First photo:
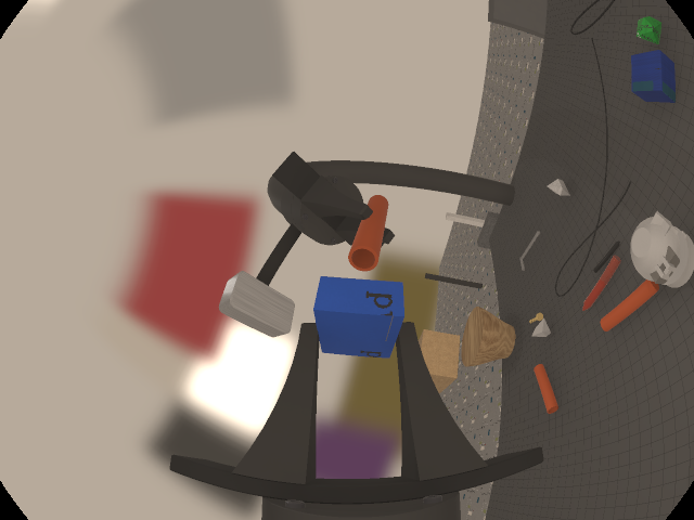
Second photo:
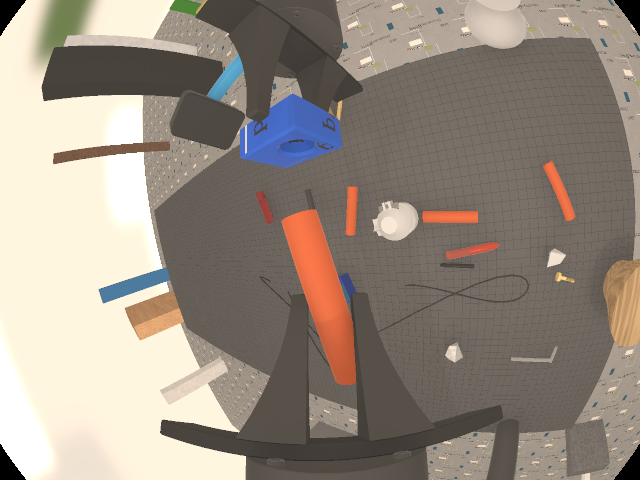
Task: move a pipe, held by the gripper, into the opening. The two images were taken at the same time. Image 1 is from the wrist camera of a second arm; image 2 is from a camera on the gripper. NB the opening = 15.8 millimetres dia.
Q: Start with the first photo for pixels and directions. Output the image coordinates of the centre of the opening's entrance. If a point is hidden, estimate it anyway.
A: (358, 311)
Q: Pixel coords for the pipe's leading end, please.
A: (363, 258)
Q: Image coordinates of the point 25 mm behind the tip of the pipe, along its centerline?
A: (369, 235)
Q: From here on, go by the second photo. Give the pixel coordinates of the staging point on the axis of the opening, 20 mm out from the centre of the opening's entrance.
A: (301, 192)
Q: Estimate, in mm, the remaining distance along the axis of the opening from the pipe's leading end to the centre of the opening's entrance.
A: 29.7 mm
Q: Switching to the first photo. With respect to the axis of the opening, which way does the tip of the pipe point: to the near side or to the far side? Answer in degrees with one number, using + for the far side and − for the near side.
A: -11
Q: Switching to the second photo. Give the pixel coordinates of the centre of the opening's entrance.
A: (297, 148)
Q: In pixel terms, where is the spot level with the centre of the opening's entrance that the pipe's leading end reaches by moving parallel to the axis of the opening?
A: (293, 150)
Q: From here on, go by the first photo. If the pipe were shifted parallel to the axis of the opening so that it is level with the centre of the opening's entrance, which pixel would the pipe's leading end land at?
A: (359, 307)
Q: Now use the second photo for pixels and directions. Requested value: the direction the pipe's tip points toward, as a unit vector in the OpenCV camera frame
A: [-0.31, -0.95, 0.05]
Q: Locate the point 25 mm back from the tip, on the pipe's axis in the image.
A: (317, 272)
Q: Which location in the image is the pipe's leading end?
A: (299, 216)
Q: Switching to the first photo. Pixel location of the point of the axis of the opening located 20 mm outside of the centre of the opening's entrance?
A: (361, 276)
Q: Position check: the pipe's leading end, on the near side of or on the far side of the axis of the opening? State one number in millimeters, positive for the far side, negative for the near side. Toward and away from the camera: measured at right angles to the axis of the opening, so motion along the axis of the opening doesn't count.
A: -2.6
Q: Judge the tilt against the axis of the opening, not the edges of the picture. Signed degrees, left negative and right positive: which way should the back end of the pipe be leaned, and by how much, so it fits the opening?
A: -6°
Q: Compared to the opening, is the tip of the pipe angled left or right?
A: Left.
